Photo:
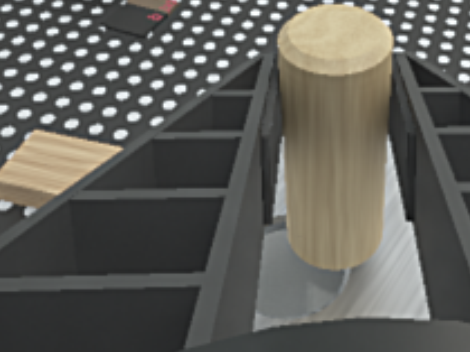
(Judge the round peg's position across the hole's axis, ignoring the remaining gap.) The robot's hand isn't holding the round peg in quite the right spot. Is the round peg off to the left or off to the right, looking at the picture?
It's off to the right.

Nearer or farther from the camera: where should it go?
nearer

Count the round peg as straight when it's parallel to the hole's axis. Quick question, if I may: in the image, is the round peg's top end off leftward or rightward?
It is off 1.7° leftward.

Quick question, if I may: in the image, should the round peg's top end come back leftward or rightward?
It should come back 1.7° rightward.
